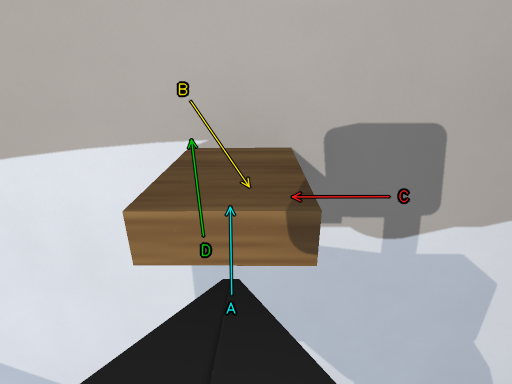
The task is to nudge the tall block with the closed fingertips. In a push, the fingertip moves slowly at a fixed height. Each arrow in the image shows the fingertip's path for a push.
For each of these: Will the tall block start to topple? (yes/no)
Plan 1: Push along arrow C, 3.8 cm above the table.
no
